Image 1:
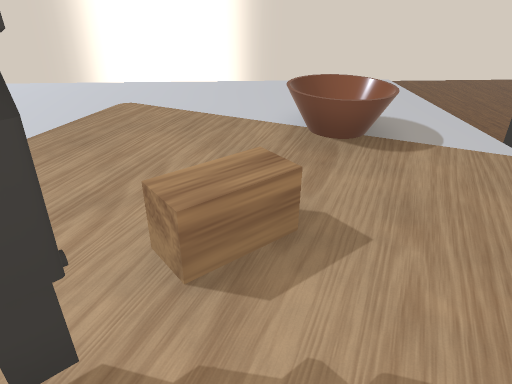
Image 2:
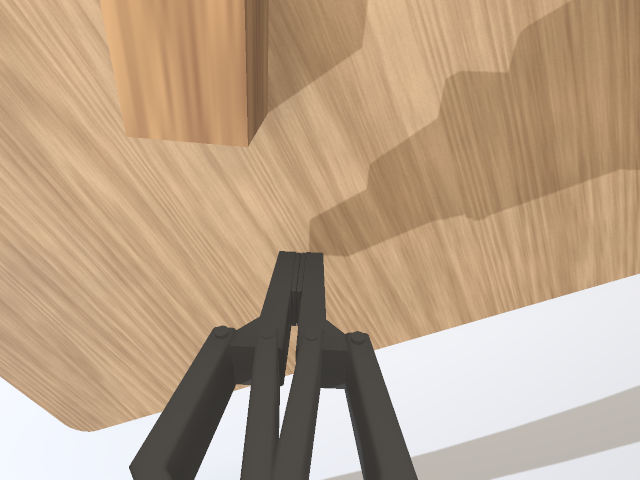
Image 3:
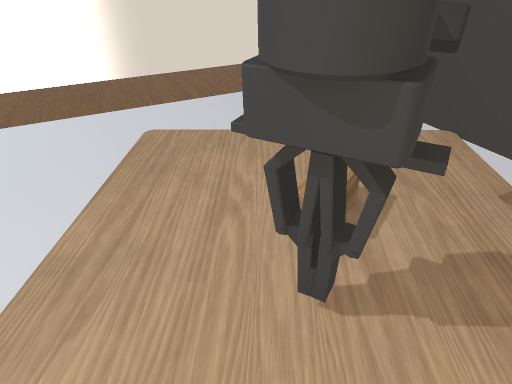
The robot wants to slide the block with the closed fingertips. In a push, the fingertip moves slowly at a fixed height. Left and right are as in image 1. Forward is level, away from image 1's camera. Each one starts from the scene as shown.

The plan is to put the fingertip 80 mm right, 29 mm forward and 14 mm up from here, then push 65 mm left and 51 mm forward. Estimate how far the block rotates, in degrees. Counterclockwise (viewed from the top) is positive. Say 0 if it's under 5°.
-46

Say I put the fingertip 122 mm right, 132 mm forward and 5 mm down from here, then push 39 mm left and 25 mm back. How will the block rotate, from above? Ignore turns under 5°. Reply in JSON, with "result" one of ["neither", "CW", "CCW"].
{"result": "neither"}

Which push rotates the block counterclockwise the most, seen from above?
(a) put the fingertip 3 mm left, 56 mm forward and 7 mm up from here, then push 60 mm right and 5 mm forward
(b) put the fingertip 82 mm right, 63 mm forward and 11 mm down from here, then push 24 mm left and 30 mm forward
(a)
